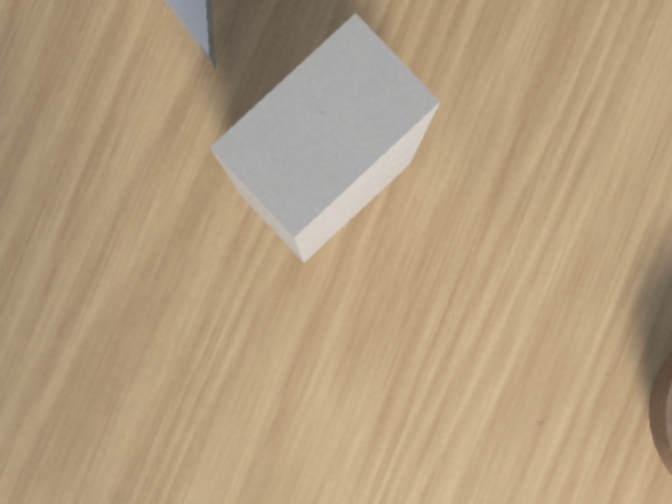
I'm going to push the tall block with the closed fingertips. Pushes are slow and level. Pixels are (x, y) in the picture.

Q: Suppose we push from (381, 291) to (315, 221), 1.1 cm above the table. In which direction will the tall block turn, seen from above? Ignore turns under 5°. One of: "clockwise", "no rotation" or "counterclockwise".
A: clockwise
